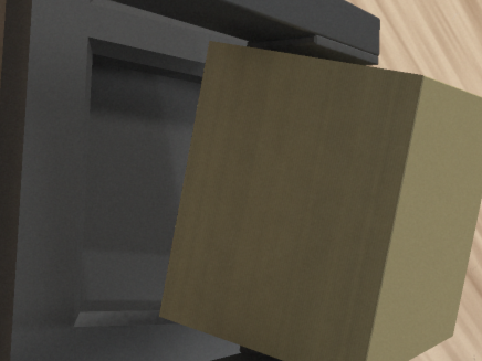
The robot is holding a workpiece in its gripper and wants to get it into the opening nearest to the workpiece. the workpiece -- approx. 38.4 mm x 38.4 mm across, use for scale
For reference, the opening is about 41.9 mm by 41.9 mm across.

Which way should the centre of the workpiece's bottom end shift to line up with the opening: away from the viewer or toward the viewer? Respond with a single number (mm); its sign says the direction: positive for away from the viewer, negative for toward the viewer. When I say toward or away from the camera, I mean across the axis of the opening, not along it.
2.7

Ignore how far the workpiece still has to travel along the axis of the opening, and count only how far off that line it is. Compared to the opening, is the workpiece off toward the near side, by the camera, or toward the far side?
Toward the near side, 2.7 mm.

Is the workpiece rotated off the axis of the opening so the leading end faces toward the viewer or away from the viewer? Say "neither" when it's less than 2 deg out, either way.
toward

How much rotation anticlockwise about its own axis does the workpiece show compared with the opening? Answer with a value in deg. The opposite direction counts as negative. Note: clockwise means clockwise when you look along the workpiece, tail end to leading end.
3

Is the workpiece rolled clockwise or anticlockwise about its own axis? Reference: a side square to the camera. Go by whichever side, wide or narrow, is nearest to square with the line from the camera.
anticlockwise

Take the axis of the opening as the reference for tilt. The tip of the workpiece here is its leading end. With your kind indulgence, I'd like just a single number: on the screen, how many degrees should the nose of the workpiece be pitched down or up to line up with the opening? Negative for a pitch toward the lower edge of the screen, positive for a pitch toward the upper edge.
-18°

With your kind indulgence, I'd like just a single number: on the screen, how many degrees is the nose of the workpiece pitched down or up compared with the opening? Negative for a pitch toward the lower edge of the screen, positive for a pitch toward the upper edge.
+18°

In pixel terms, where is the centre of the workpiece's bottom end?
(254, 180)

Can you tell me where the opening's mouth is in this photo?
(200, 190)

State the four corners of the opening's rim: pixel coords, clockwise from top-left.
(98, 51), (291, 92), (288, 309), (85, 313)

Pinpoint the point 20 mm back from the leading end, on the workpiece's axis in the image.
(370, 209)

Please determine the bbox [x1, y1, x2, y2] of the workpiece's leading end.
[158, 40, 329, 316]

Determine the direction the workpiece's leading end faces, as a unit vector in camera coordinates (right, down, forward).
[-0.87, -0.20, 0.45]

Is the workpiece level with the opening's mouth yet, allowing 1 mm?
no

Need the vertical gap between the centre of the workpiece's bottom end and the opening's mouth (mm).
18.2

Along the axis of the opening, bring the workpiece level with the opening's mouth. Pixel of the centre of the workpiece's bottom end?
(187, 189)
